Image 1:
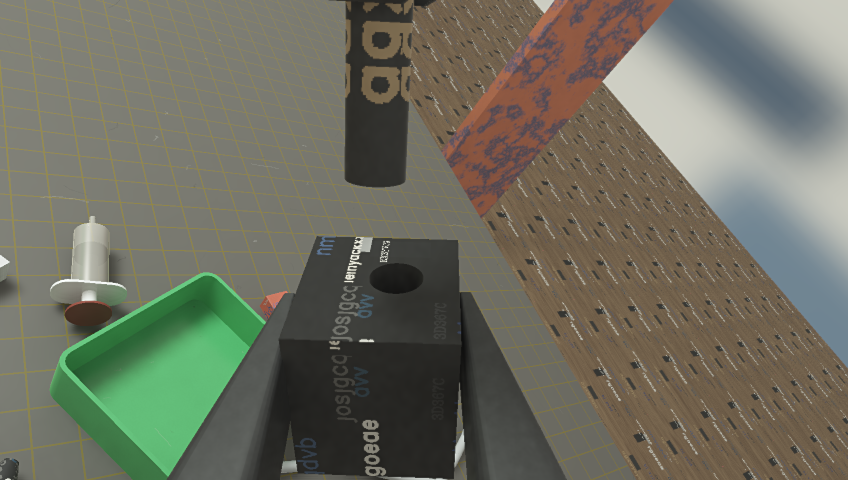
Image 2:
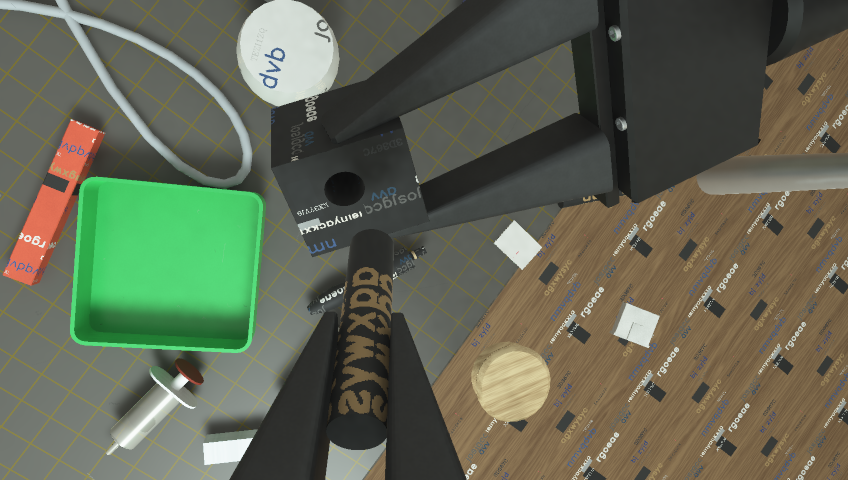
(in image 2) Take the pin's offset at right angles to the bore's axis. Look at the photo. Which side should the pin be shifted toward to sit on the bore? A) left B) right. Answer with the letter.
A
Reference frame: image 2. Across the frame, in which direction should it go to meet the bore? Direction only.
left
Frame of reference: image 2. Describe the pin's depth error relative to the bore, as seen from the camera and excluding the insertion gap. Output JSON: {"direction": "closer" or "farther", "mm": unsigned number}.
{"direction": "farther", "mm": 3.1}
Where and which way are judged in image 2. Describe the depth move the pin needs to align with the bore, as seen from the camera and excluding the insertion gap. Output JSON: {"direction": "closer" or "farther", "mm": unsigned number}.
{"direction": "closer", "mm": 3.1}
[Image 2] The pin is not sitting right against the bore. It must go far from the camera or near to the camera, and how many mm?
Near to the camera, by 3.1 mm.
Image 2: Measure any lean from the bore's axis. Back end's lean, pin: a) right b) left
b
